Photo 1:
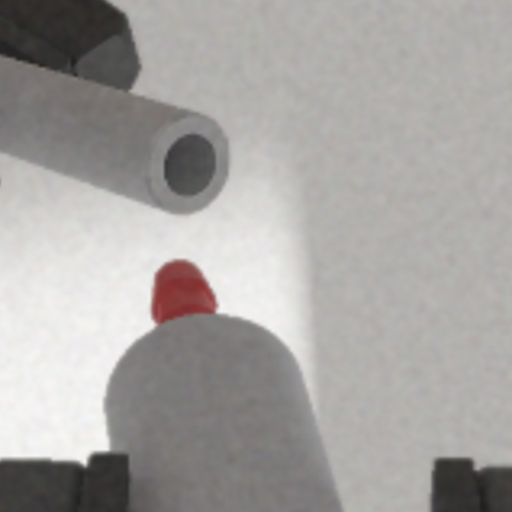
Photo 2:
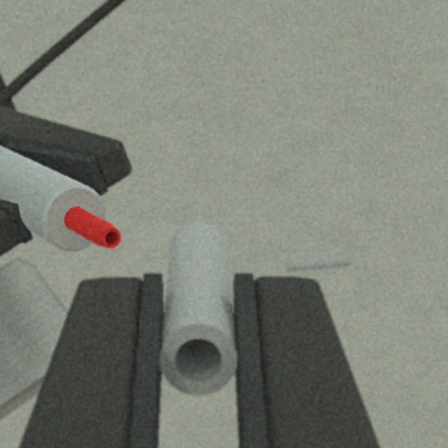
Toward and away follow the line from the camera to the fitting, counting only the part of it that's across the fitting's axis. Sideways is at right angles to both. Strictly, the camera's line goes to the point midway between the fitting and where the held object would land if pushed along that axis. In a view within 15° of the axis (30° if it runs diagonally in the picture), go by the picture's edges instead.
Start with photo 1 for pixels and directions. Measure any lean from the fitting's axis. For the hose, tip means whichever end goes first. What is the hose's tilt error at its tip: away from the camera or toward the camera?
The tip is off by 5° toward the camera.
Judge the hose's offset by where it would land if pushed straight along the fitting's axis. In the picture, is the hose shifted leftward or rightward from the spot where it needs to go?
It's shifted rightward.
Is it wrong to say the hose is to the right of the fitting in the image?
No
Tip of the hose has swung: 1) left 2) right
2
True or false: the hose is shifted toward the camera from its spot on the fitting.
False
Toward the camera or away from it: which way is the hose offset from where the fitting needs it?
Away
